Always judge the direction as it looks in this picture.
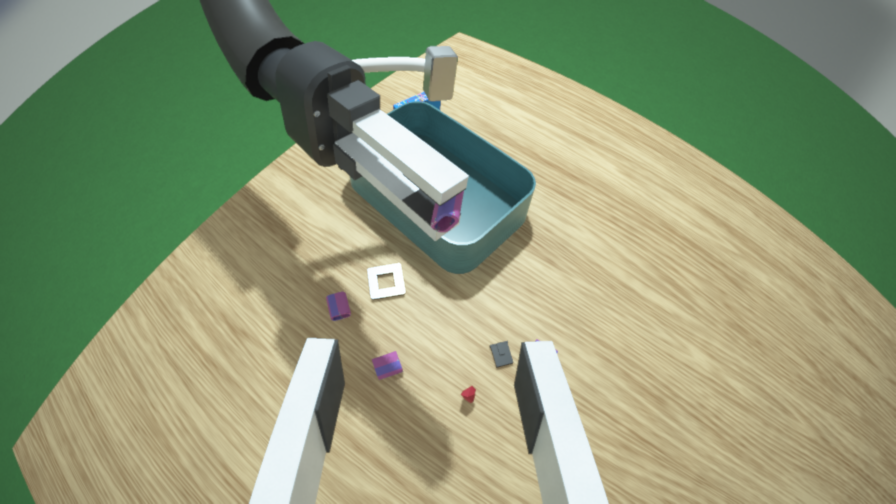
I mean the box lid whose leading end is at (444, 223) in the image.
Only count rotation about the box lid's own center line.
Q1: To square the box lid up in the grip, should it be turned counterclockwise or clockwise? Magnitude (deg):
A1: 24 deg counterclockwise
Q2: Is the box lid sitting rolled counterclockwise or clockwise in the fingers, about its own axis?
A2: clockwise
